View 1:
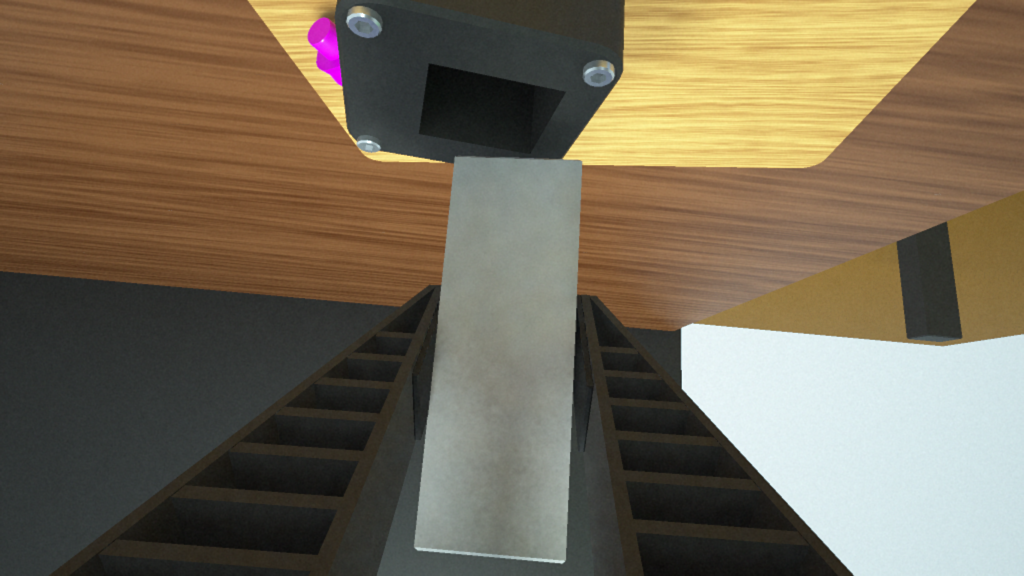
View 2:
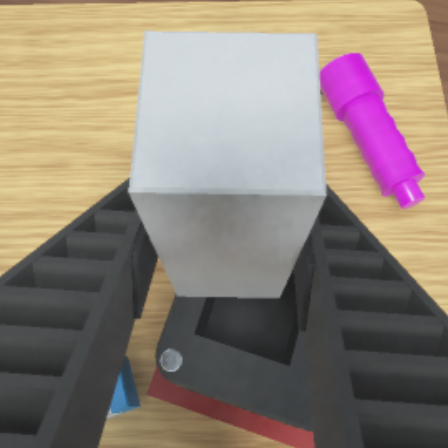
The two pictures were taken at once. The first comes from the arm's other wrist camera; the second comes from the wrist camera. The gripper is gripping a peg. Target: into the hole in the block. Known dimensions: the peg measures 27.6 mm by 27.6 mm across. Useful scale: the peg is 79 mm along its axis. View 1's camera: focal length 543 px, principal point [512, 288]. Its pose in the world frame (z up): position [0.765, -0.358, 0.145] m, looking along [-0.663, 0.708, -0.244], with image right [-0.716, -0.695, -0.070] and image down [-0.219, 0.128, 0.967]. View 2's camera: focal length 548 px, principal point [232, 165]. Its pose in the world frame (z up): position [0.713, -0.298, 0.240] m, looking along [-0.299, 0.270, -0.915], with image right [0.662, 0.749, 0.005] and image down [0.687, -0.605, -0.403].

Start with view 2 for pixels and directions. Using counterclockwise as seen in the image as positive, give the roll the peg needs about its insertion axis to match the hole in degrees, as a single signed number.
-17.0
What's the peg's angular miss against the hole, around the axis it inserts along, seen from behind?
17.0 degrees counterclockwise
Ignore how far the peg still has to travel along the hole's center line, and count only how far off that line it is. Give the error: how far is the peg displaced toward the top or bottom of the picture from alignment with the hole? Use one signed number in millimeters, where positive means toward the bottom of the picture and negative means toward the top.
-13 mm
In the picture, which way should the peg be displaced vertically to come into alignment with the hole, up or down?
Down
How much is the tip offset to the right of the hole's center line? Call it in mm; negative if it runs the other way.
-8
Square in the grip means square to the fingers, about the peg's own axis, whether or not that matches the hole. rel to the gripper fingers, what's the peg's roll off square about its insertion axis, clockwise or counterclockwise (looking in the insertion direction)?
counterclockwise
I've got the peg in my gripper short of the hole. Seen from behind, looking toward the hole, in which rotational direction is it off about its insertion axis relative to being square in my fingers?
Counter-clockwise
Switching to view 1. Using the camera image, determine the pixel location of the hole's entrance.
[486, 114]
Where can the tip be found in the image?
[521, 184]
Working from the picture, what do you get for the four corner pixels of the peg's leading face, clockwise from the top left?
[458, 155], [579, 159], [573, 207], [473, 203]
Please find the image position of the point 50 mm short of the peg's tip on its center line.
[506, 395]
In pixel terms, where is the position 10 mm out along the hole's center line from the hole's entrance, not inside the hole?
[482, 155]
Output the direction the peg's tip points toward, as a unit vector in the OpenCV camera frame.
[0.07, -0.97, 0.24]
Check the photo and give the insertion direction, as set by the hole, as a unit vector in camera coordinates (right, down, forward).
[0.07, -0.97, 0.24]
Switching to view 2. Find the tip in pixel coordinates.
[229, 248]
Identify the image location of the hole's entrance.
[255, 301]
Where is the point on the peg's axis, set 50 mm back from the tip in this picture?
[229, 180]
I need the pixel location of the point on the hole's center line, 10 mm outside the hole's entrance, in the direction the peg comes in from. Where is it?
[257, 295]
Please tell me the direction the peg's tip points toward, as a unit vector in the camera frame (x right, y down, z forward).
[0.00, 0.40, 0.92]
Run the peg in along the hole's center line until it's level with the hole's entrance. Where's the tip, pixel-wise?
[229, 257]
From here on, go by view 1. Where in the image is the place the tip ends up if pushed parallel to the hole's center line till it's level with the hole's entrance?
[523, 144]
